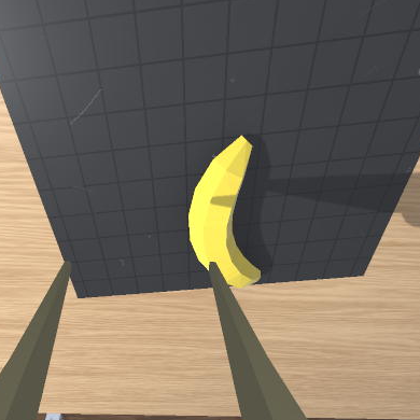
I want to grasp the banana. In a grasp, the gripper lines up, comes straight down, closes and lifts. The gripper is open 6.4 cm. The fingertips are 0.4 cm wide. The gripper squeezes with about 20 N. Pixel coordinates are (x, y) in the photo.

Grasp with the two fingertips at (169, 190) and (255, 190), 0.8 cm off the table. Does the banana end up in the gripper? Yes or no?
Yes
